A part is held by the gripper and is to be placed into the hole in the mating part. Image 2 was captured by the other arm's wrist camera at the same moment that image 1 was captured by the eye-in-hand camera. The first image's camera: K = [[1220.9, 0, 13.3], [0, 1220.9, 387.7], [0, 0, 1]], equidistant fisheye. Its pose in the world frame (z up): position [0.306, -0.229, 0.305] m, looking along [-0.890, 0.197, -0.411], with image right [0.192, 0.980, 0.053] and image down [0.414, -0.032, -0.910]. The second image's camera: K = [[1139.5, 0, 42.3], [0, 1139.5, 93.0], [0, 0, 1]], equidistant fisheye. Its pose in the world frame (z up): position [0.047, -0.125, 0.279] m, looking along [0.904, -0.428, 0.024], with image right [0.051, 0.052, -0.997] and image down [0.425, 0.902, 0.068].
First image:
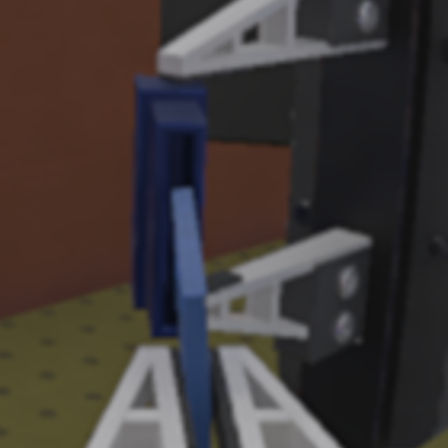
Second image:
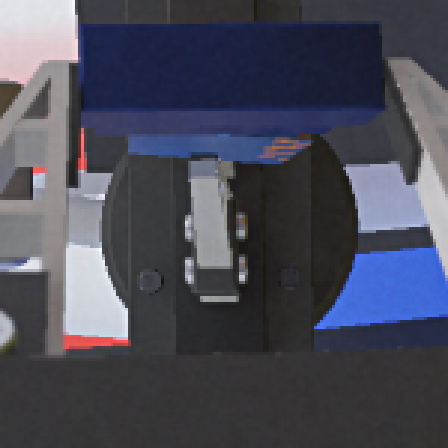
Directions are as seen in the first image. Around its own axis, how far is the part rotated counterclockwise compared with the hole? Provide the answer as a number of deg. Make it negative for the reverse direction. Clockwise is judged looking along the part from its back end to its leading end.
+5
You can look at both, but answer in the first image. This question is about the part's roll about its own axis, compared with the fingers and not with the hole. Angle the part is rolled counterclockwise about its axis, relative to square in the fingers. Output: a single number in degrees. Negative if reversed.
+5
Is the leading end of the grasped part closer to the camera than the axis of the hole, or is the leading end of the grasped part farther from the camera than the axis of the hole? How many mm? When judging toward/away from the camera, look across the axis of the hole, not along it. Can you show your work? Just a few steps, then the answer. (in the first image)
The first image: leading end at [186, 290], hole at [178, 234]
The second image: leading end at [222, 128], hole at [210, 111]
Let g be the gap along the axis, d the offset away from the first image's camera, and s the offset to the right in the first image
s ≈ -0.9 mm
In the first image it looks 6.3 mm out along the axis: 0.31 g + 0.95 d + 0.01 s = 6.3
In the second image it looks 2.5 mm across the axis (right is positive): 0.98 d + 0.21 s = 2.5
Solving: g = 11.9 mm, d = 2.7 mm
Final answer: farther, 2.7 mm
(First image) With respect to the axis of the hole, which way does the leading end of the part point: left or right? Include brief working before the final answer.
Leading end at [186, 290]
30 mm back along its center line: [198, 409]
If it were straight, that would be at [215, 402]
The difference has a component of 18.4 px left
At about 10.93 px/mm, that's 18.4 / 10.93 = 1.7 mm
Its back end leans asin(1.7 / 30) = 3° that way, so its leading end points right
Final answer: right
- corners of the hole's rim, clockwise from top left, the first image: [170, 135], [193, 135], [186, 328], [164, 328]
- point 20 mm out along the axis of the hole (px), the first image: [194, 290]
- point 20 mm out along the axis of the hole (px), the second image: [195, 138]
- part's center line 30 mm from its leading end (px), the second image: [205, 151]
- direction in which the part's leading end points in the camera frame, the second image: [-0.07, -0.15, -0.99]
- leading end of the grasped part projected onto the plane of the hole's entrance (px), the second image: [233, 110]
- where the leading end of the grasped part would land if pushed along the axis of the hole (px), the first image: [177, 256]
